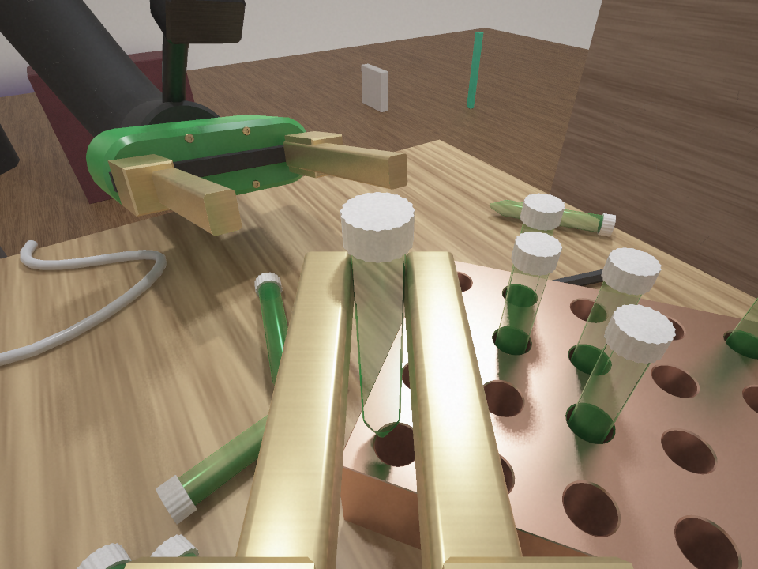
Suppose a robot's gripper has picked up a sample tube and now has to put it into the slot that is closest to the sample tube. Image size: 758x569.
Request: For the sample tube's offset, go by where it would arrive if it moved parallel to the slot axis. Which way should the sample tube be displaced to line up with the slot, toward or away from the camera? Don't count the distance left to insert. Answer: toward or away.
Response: toward

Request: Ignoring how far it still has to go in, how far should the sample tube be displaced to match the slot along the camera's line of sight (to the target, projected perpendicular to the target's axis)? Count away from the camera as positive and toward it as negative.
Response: -3.7 mm

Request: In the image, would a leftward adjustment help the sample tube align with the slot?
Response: No

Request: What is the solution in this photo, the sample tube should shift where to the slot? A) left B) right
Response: B
